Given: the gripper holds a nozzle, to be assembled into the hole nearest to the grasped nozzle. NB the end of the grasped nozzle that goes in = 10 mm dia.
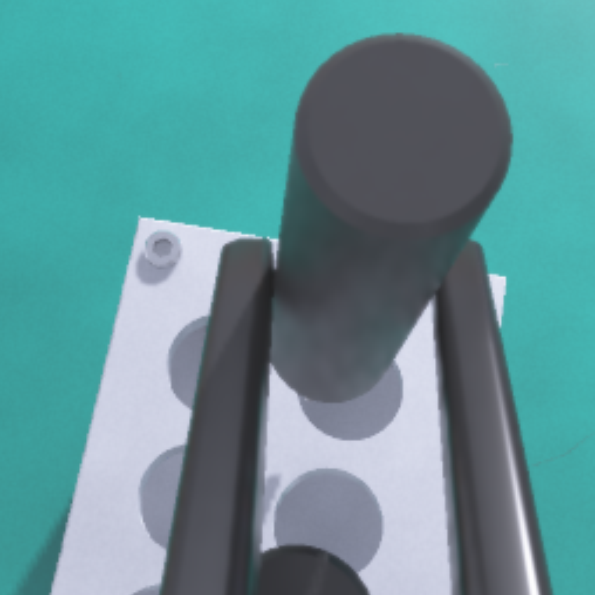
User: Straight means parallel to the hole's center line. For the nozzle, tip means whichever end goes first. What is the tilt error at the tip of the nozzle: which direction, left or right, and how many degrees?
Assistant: Left, 3.6°

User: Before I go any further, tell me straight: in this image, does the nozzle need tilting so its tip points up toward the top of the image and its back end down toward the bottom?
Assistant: No

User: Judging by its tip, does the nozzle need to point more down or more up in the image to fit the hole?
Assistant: down

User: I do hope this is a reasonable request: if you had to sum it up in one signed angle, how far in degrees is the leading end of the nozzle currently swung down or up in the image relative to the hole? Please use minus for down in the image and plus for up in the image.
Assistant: +4.2°

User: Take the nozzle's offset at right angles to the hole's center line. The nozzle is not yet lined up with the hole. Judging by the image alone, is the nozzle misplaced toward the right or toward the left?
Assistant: Toward the left

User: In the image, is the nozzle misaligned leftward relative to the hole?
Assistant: Yes

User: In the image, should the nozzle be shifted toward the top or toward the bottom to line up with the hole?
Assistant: Toward the top
